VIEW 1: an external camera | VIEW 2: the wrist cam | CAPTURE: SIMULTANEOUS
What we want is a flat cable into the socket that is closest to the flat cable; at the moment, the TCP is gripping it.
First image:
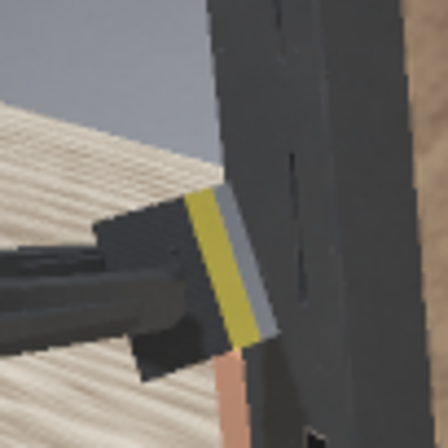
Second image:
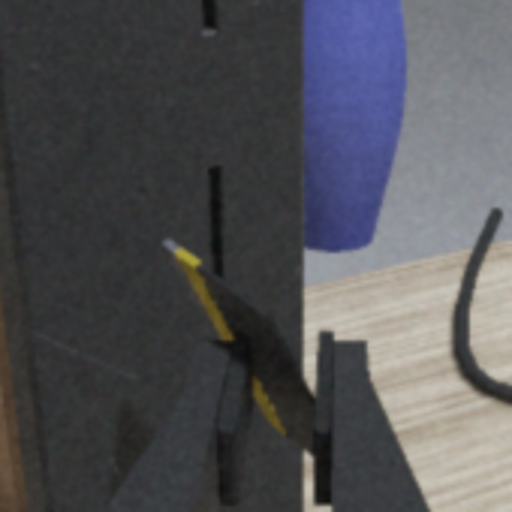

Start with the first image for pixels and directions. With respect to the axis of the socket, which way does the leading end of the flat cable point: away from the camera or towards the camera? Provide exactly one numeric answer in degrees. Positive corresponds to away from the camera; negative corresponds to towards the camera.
6

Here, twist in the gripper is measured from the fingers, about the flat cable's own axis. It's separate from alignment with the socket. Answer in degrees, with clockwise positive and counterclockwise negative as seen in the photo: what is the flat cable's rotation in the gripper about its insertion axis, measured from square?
-25°

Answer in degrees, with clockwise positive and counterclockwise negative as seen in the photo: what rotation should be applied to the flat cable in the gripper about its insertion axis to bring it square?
+25°

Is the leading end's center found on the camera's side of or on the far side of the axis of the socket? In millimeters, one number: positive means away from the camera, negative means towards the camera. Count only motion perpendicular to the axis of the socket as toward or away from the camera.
5.0

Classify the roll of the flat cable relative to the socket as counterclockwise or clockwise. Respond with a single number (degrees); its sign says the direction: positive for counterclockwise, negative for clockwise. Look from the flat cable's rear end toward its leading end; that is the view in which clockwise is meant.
25
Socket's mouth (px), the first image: (297, 228)
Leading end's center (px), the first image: (252, 258)
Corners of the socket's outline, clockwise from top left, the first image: (287, 150), (292, 152), (306, 305), (301, 302)
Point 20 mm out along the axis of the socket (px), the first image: (200, 258)
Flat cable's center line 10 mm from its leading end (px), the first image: (207, 273)
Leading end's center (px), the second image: (214, 329)
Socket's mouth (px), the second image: (218, 274)
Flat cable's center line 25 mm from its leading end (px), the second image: (303, 399)
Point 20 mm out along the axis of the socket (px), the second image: (270, 329)
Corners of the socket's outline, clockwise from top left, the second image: (209, 169), (220, 167), (227, 370), (216, 372)
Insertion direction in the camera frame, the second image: [-0.42, -0.45, 0.79]
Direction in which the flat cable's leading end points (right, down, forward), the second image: [-0.52, -0.39, 0.76]
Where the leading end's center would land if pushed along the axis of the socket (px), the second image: (196, 307)
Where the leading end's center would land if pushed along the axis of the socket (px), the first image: (289, 246)
